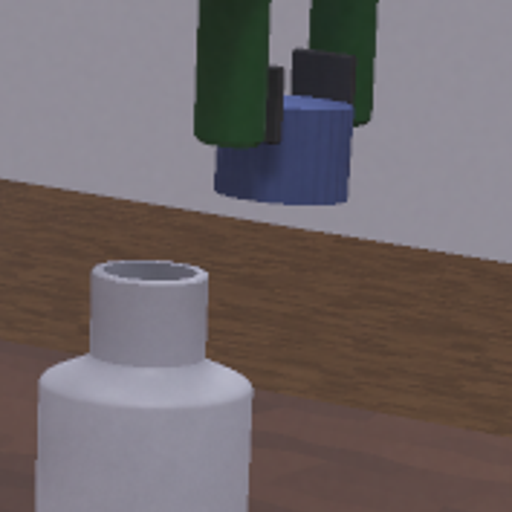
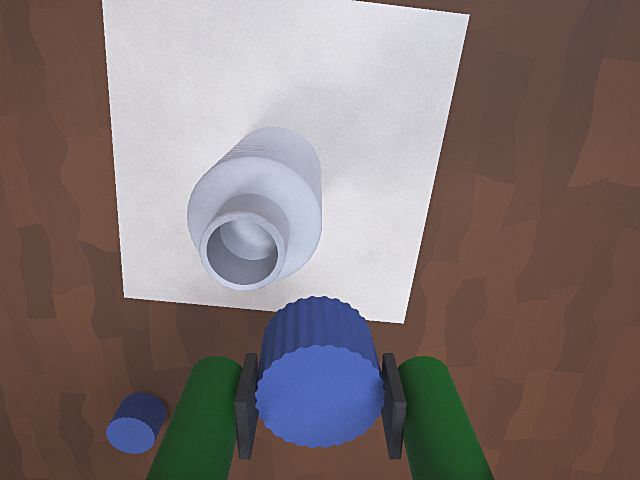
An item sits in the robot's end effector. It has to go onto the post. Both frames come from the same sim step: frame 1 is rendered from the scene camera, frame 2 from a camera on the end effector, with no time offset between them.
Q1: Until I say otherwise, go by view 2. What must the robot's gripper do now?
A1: Swing the item's back end 2.4° to the left, pivoting on its leading end. Move the item 24 mm to the left and 14 mm toward the viewer. Then slide it straight on.
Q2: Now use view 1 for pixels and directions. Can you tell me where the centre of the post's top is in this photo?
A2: (150, 271)
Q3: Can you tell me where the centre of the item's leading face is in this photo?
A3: (280, 195)
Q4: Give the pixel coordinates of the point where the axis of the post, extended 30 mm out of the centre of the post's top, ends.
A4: (155, 127)
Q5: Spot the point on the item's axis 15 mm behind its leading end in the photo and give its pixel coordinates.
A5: (285, 124)
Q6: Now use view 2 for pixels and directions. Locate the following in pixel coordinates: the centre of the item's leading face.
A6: (317, 343)
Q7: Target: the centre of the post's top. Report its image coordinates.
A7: (242, 253)
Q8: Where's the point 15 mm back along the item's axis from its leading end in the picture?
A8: (319, 383)
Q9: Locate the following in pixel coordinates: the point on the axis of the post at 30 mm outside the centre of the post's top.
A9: (218, 311)
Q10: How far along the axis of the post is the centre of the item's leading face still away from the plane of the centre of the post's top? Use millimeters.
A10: 16 mm
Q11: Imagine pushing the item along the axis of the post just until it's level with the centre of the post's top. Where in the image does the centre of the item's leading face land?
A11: (317, 310)
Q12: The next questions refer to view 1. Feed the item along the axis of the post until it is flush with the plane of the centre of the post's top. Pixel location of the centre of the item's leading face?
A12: (277, 269)
